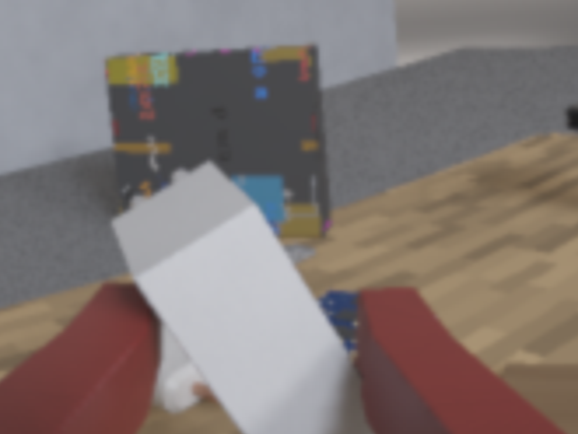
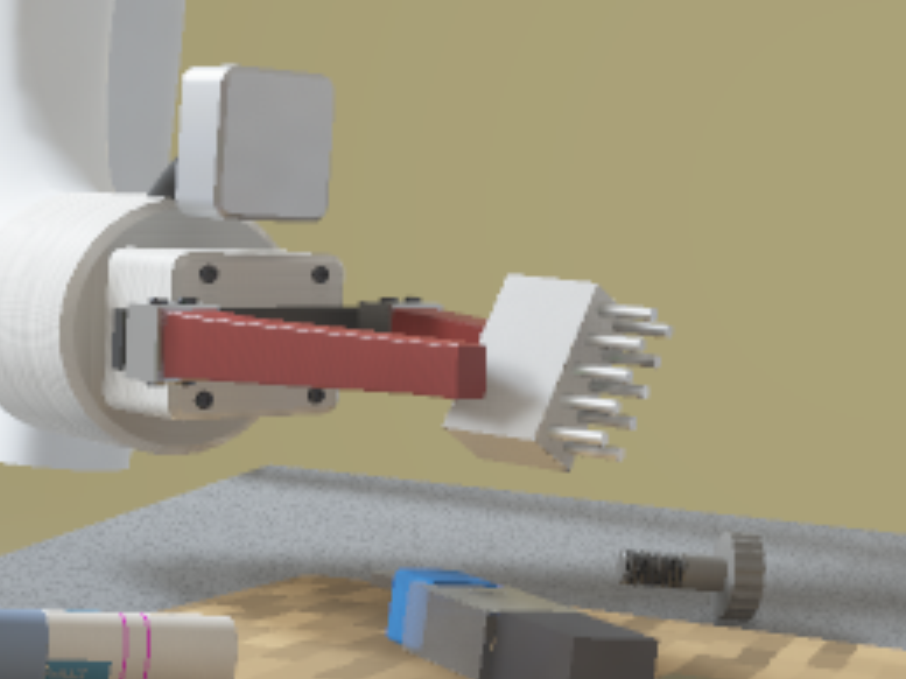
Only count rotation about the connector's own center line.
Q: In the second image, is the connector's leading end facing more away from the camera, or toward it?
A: Toward
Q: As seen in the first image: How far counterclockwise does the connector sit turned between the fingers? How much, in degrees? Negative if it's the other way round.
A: 31.2
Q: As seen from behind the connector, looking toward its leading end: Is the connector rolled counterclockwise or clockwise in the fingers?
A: Counterclockwise
